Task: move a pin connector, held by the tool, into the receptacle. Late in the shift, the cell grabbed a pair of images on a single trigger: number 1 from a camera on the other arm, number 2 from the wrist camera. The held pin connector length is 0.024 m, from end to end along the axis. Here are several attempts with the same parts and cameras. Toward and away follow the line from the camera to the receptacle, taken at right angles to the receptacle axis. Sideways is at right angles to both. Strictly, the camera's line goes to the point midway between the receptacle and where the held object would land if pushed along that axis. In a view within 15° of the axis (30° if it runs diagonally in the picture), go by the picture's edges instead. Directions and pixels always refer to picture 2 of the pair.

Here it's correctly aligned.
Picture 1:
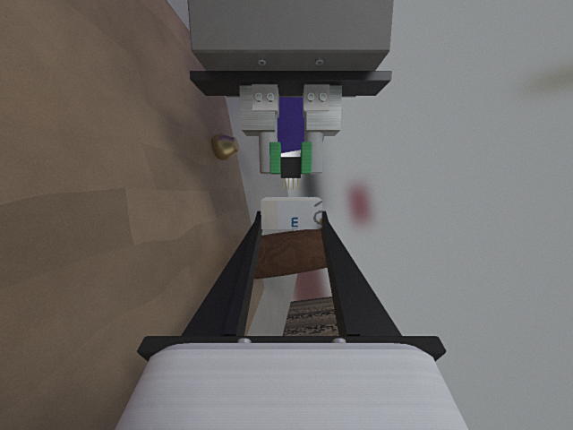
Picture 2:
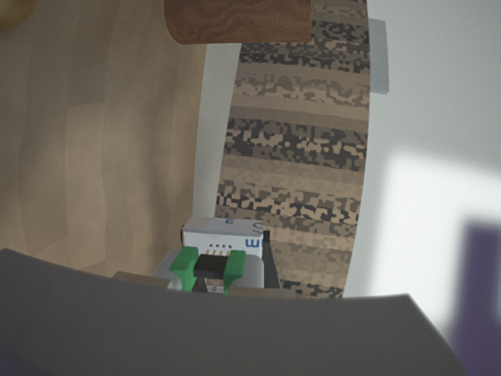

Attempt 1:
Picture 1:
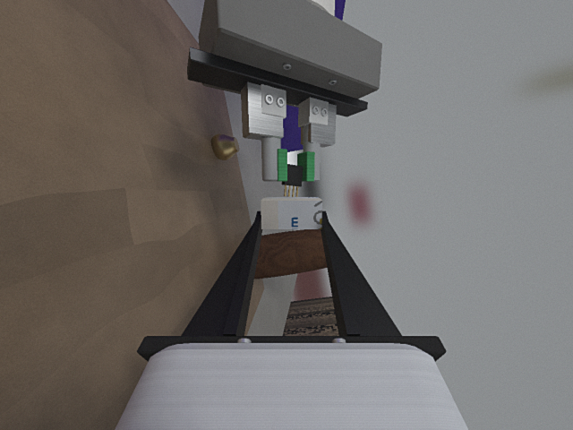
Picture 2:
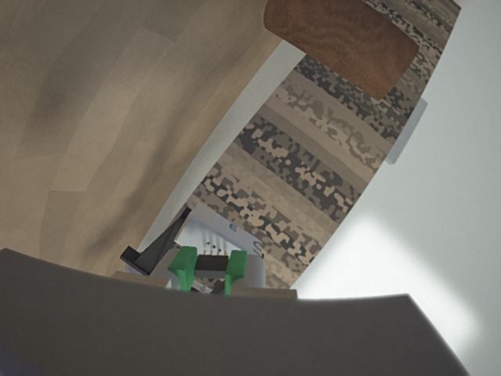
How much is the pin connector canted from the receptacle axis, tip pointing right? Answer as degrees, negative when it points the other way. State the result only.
-5

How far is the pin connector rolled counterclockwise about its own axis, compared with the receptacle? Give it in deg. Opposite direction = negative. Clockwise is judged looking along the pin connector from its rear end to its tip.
+31

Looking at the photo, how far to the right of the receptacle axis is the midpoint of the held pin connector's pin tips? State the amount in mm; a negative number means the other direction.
0

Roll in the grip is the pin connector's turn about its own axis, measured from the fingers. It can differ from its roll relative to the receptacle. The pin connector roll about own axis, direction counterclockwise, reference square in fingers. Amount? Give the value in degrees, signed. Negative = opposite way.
0

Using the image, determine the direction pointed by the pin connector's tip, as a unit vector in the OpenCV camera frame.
[-0.05, -0.20, 0.98]

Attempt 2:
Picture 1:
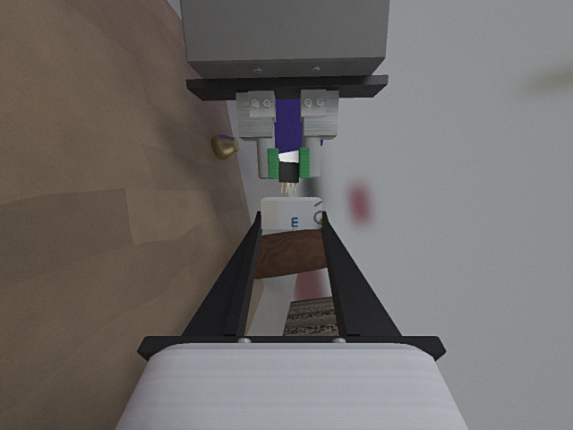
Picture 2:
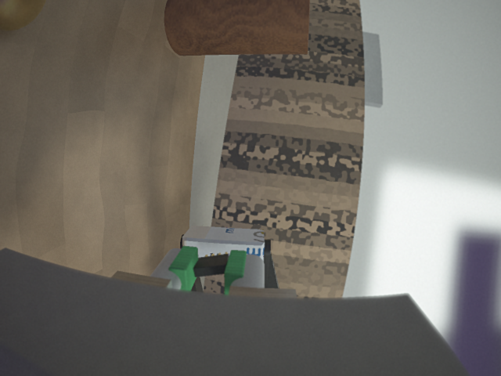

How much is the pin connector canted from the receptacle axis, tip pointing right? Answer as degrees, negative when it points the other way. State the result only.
0

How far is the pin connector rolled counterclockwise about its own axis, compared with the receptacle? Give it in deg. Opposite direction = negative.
+12

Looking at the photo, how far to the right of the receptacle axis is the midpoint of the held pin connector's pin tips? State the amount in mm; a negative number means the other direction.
-2

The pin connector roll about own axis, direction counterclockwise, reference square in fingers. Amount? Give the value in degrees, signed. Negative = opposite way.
+12

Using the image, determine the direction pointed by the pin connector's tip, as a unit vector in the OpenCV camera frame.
[-0.01, -0.07, 1.00]

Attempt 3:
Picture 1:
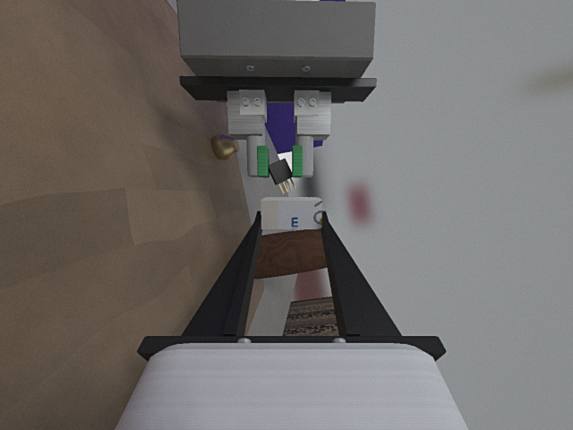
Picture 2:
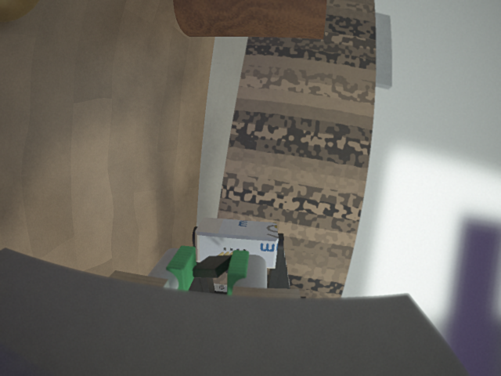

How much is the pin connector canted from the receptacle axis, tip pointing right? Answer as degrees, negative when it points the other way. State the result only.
+25

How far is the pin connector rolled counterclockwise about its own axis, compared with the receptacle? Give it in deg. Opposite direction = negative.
+22

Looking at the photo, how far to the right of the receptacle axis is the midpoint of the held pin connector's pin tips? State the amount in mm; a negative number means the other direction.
-1

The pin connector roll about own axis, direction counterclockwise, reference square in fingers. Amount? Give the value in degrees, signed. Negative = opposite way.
+21

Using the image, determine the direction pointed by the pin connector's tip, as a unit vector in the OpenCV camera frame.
[0.47, -0.22, 0.85]

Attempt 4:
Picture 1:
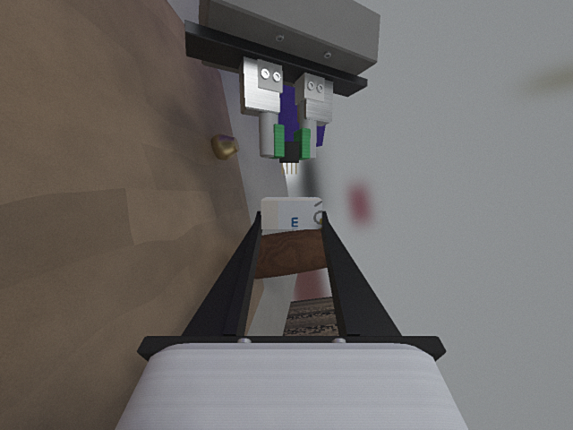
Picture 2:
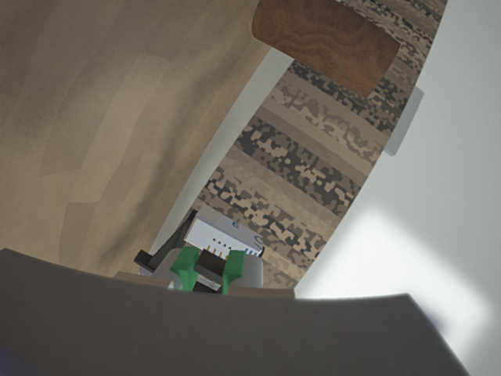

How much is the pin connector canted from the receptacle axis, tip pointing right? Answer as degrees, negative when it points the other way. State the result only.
0

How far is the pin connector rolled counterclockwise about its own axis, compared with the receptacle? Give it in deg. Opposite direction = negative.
0

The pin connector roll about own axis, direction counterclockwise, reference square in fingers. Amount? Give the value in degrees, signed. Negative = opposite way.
-27

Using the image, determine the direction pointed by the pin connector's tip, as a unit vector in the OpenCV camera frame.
[0.05, -0.22, 0.97]

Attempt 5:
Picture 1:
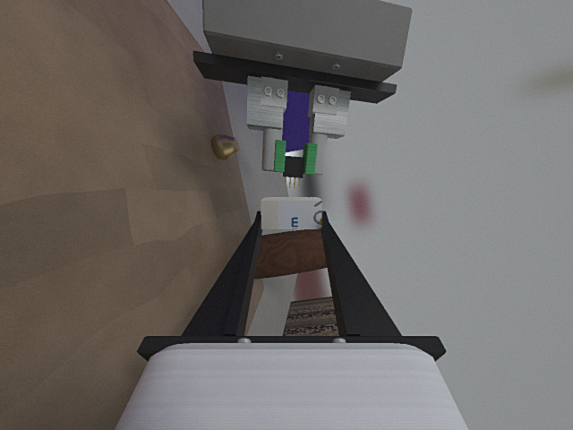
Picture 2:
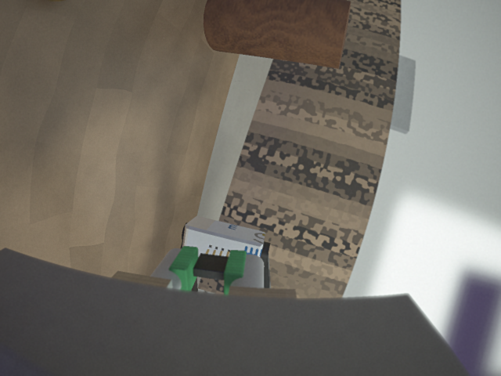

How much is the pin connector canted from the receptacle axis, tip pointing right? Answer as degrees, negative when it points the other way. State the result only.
-4

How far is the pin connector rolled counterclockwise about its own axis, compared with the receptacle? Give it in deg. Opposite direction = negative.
+6

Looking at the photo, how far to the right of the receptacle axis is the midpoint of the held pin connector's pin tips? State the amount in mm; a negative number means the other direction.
+1

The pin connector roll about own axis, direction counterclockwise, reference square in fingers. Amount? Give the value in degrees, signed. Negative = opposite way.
-3

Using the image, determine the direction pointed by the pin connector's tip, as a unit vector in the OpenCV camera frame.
[0.05, -0.22, 0.97]
